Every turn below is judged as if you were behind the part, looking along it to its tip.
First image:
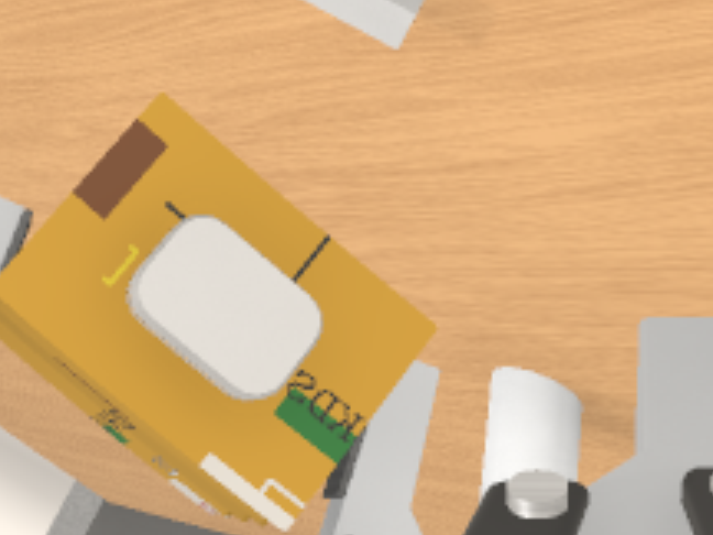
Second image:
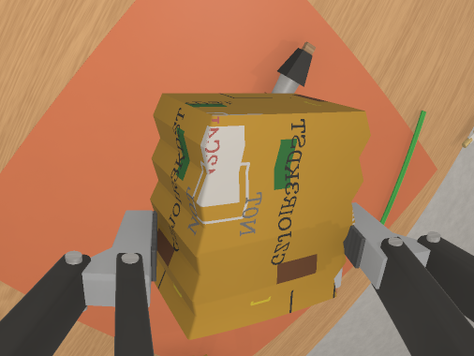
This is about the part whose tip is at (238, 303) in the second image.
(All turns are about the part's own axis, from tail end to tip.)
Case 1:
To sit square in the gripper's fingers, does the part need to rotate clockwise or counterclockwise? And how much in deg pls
clockwise, 19°
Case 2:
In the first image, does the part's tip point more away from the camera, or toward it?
toward
